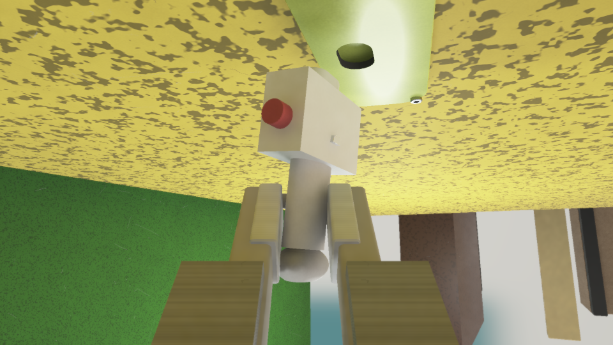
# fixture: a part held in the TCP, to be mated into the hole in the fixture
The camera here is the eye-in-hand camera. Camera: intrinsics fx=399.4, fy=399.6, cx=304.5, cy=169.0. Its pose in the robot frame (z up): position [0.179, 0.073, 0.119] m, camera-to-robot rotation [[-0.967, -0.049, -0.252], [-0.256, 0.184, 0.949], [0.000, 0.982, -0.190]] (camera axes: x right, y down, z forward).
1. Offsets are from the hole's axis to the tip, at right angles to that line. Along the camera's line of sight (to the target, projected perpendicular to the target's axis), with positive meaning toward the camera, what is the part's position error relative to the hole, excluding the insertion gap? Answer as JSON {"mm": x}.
{"mm": 6.8}
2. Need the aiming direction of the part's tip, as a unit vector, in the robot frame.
[-0.09, -0.06, -0.99]
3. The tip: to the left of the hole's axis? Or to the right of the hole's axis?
left
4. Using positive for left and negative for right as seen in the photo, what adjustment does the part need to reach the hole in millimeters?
-14.4 mm
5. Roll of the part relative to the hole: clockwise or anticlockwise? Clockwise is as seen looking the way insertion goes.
anticlockwise
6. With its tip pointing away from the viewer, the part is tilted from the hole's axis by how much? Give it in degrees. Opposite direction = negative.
-1
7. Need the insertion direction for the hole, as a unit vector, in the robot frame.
[0.00, 0.00, -1.00]
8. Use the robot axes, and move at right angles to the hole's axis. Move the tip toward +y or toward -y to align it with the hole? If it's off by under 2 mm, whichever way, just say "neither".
neither
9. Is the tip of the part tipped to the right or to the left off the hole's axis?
right
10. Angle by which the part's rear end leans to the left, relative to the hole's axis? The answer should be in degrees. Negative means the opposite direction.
6
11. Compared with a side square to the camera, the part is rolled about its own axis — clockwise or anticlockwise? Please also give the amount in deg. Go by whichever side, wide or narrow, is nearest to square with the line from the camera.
anticlockwise, 30°
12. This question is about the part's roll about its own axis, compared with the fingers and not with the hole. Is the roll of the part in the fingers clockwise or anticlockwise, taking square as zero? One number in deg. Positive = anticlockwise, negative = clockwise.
30
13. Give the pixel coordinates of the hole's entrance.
(355, 57)
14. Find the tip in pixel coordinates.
(319, 77)
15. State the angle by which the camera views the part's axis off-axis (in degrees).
68°
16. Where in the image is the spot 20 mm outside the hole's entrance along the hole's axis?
(357, 103)
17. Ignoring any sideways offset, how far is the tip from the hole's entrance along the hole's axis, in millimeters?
11.2 mm
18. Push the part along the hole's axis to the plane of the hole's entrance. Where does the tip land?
(319, 50)
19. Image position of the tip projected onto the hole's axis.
(356, 82)
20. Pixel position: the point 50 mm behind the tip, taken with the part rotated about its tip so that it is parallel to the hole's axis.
(320, 205)
